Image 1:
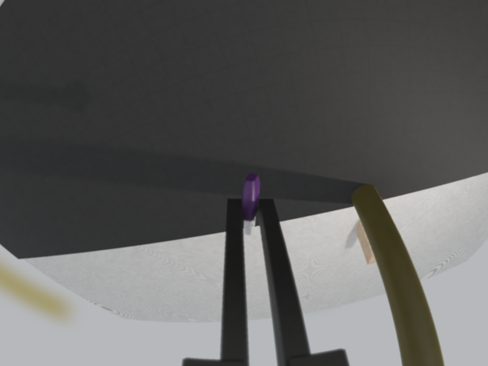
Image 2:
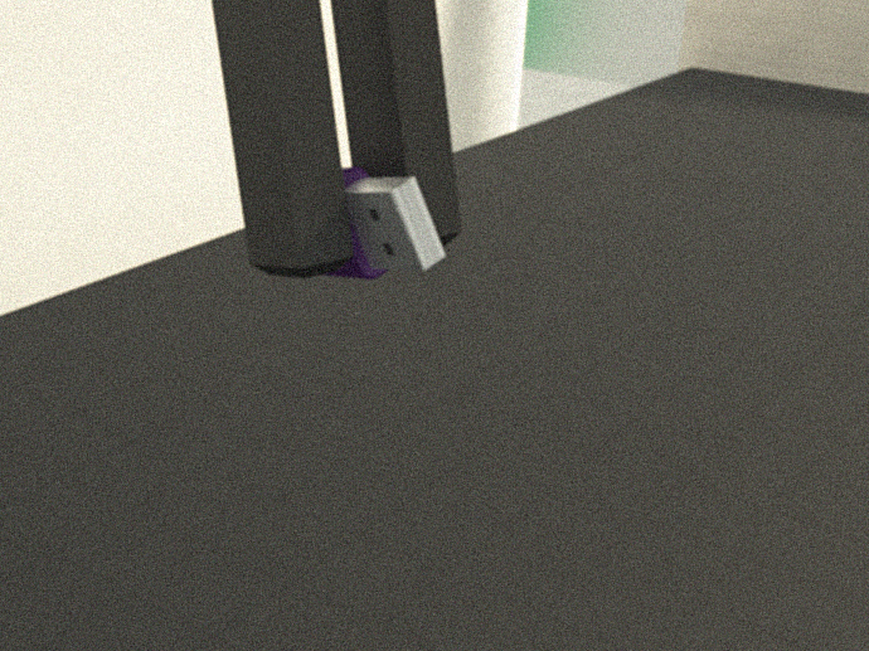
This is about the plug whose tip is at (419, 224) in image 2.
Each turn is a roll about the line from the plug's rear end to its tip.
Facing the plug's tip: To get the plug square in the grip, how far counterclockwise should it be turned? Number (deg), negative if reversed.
-18
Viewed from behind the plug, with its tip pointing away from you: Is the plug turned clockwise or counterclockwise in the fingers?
clockwise
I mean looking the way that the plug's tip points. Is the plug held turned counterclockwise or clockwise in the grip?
clockwise
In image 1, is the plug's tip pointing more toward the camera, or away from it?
away
